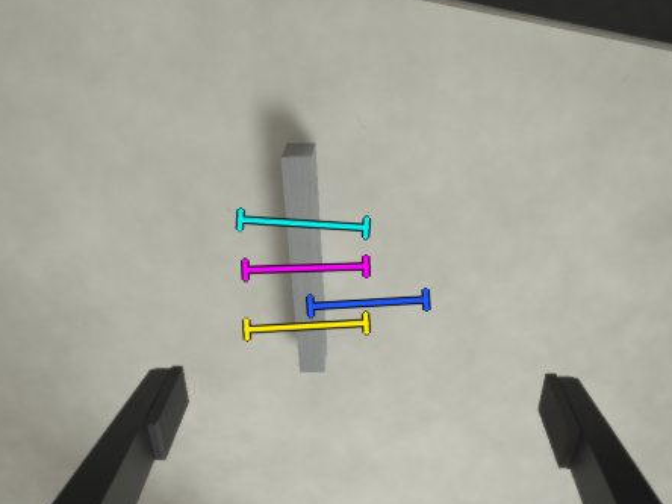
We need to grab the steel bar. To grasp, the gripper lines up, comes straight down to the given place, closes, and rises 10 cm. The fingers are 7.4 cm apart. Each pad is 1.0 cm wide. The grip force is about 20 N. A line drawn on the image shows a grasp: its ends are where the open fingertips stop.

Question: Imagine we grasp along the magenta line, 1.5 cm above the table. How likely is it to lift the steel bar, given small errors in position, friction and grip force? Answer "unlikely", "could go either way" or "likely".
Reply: likely
